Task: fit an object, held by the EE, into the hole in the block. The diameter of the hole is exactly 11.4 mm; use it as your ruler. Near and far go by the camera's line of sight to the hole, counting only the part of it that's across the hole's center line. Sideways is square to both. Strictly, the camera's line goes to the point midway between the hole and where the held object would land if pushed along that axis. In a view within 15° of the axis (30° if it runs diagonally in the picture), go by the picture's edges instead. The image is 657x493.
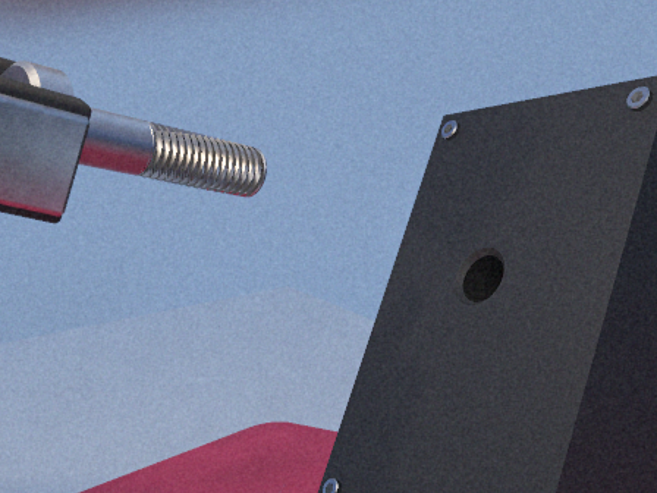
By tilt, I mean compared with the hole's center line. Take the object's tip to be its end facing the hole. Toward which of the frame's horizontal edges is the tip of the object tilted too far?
Toward the top edge
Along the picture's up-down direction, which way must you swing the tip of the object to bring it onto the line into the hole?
Downward
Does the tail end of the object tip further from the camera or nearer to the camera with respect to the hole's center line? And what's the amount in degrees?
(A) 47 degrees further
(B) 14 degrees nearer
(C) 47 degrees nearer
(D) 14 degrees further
B
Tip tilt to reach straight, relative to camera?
14° toward the camera.
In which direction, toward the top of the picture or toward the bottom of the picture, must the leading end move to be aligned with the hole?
Up
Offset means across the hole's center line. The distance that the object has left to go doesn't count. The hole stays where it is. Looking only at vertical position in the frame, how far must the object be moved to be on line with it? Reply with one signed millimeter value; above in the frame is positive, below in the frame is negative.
+5.5 mm
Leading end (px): (251, 172)
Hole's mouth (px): (478, 276)
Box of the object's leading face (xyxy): [235, 148, 267, 197]
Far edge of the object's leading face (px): (237, 165)
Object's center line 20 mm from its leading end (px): (166, 153)
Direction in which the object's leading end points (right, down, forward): [0.77, 0.11, 0.63]
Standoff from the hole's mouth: 62.3 mm
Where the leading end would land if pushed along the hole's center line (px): (466, 297)
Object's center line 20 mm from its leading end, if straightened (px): (166, 123)
